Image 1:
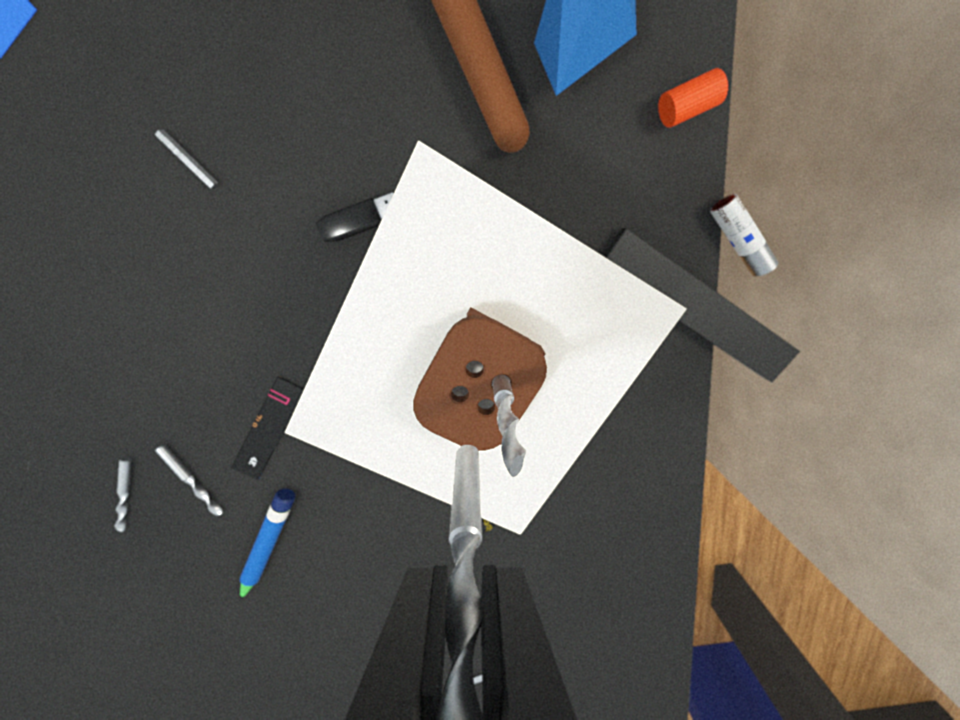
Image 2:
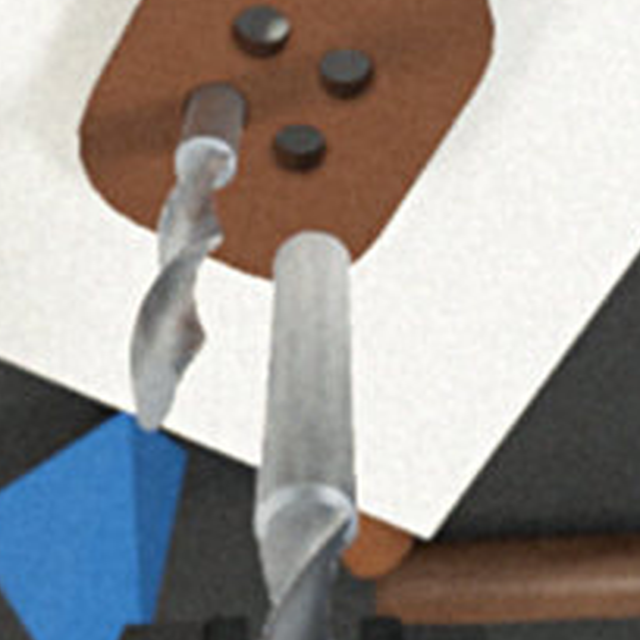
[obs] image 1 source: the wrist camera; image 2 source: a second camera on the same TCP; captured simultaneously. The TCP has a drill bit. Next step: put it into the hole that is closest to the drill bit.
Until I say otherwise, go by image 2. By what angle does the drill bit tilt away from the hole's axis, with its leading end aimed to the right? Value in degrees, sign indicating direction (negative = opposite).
0
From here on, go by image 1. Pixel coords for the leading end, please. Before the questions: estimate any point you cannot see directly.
(467, 453)
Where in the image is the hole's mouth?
(459, 394)
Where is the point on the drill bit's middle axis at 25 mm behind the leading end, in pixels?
(465, 527)
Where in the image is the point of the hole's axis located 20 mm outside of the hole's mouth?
(457, 423)
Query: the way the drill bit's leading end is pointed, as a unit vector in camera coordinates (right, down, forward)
[-0.04, -0.32, 0.95]
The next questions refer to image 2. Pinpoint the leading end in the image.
(312, 260)
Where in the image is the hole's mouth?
(344, 77)
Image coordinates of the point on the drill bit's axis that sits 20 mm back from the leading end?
(308, 432)
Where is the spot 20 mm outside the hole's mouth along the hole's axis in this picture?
(347, 165)
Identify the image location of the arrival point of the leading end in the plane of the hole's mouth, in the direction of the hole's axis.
(316, 77)
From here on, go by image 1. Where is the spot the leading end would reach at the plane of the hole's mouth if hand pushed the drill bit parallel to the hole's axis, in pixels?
(468, 394)
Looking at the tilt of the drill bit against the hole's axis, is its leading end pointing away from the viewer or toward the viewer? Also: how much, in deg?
0°
